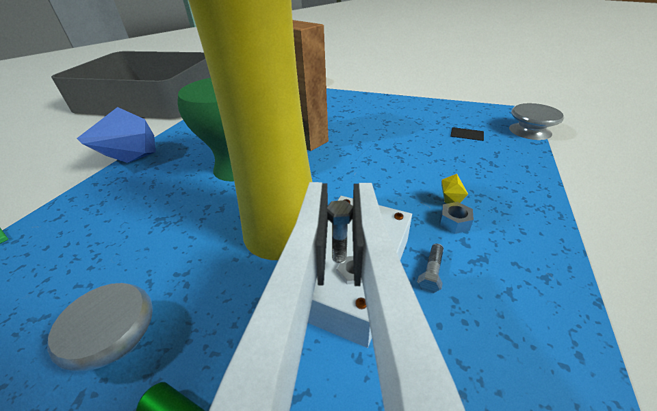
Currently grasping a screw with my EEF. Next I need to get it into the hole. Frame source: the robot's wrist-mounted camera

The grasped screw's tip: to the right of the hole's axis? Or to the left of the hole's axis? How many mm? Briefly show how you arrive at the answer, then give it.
Tip at (339, 258), hole at (353, 267)
Gap along the axis ≈ 5.8 mm
Pushed straight in, it lands at (339, 267)
Its miss has a component of 14.3 px left
Scale that way ≈ 2.43 px/mm
Offset = 14.3 / 2.43 = 5.9 mm
Answer: 5.9 mm left

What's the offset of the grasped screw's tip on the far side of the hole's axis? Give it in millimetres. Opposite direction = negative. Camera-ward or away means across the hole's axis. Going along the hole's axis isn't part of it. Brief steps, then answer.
Tip at (339, 258), hole at (353, 267)
Gap along the axis ≈ 5.8 mm
Pushed straight in, it lands at (339, 267)
Its miss has a component of 1.1 px to the near side
Scale that way ≈ 1.92 px/mm
Offset = 1.1 / 1.92 = 0.6 mm
Answer: -0.6

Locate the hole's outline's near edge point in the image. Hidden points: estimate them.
(353, 273)

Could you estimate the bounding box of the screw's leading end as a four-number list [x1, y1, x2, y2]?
[332, 253, 346, 263]

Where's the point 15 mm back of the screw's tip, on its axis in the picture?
(339, 229)

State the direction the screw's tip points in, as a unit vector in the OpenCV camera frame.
[0.01, 0.81, 0.58]

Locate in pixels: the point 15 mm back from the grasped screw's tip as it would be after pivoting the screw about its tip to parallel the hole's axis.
(338, 231)
